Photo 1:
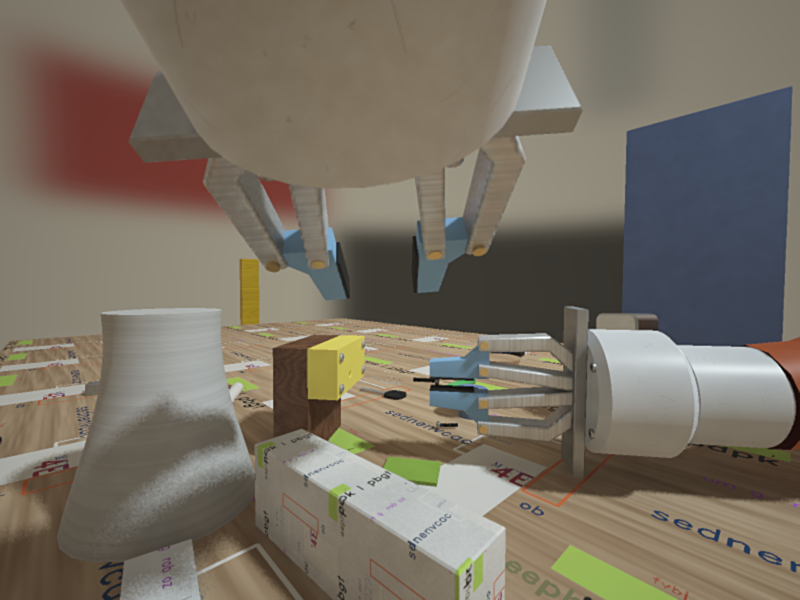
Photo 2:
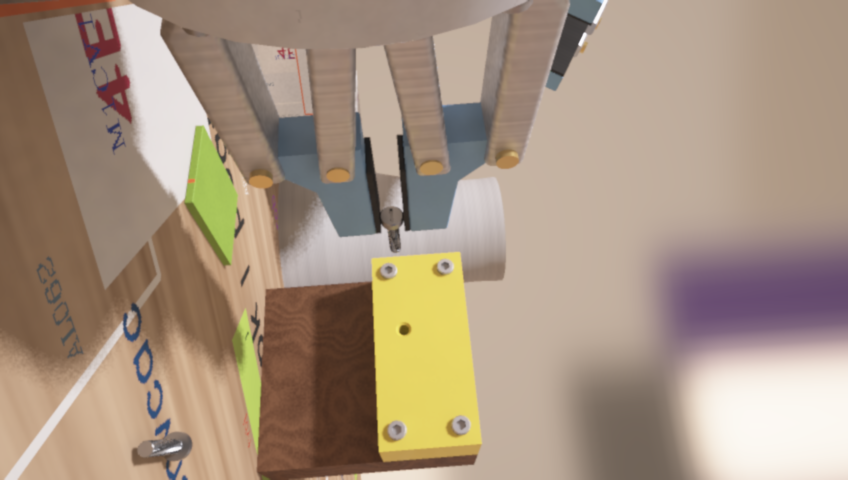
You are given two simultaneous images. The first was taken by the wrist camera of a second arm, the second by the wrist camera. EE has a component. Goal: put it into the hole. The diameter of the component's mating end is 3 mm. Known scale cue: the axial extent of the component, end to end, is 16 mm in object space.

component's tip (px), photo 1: x=413, y=379
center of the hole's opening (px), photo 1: x=350, y=374
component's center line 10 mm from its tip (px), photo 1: x=429, y=380
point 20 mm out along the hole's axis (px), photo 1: x=380, y=375
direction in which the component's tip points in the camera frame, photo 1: [-0.98, -0.01, 0.19]
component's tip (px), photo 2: x=395, y=248
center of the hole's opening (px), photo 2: x=403, y=329
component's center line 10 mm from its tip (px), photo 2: x=393, y=228
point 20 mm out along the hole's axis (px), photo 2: x=400, y=305
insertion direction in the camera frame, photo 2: [0.02, 0.47, 0.88]
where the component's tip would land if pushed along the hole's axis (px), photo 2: x=403, y=308
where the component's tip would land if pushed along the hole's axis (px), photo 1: x=347, y=376
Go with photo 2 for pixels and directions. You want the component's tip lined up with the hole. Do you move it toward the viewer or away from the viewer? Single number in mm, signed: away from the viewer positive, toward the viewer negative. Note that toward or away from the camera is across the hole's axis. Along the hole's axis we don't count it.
-6.8
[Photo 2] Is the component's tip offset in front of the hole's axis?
no
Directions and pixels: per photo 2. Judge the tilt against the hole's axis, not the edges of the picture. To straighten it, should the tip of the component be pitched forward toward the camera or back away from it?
The tip should be pitched back away from the camera.
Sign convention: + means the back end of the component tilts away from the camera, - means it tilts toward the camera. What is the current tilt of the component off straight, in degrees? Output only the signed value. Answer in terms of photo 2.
+2
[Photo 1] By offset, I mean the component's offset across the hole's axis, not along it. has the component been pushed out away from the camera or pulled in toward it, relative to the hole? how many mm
pulled in toward the camera, 6.7 mm
